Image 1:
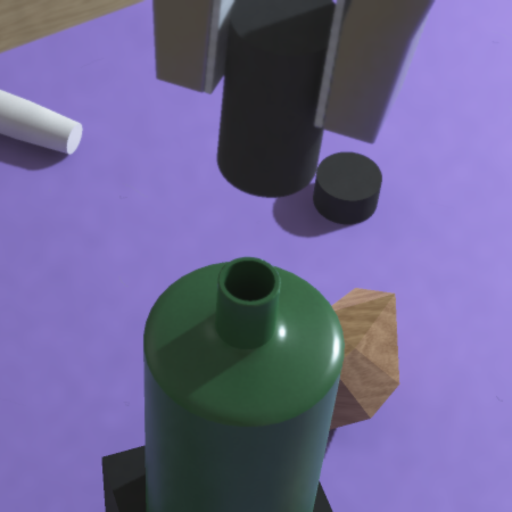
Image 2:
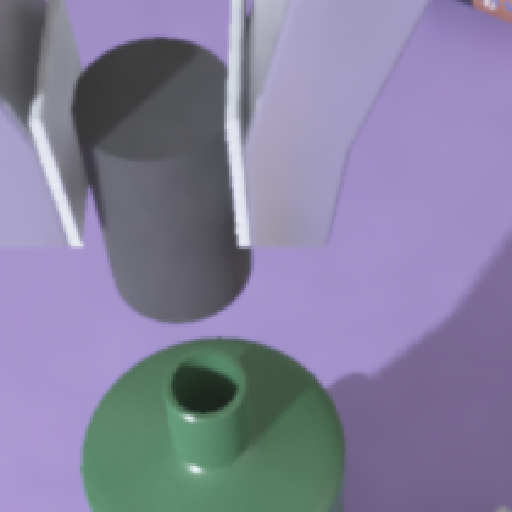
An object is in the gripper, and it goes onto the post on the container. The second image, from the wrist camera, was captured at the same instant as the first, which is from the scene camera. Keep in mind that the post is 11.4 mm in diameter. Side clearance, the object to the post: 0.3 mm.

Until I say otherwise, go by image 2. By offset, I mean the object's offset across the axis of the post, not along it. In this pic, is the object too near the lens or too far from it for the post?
Too near

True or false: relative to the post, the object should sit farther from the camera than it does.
True

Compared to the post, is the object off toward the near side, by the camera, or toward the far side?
Toward the near side, 1.7 mm.

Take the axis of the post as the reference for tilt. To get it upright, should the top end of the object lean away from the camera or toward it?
away

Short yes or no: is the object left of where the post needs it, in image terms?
Yes

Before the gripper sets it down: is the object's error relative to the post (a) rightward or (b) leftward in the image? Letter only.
b

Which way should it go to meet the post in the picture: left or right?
Right
